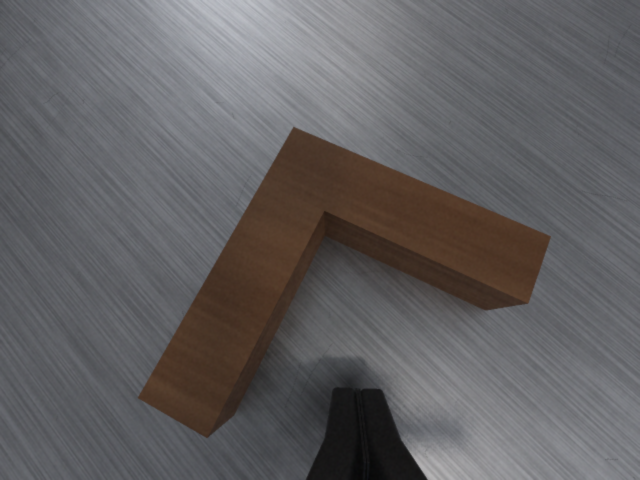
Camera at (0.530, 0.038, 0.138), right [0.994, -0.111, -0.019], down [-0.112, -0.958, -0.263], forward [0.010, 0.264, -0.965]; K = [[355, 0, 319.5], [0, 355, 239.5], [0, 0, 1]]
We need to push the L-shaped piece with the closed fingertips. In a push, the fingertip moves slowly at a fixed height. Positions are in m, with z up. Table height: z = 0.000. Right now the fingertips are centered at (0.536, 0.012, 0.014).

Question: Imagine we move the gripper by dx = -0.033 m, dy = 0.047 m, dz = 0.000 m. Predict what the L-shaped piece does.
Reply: It slides, and turns clockwise by about 25° (seen from above).

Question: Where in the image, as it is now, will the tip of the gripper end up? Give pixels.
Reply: (245, 284)

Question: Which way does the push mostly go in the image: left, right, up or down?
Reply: up

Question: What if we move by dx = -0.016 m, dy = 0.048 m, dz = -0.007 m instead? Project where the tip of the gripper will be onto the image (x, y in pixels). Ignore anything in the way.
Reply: (295, 277)

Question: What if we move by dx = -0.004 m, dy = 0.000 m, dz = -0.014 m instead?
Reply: (341, 412)
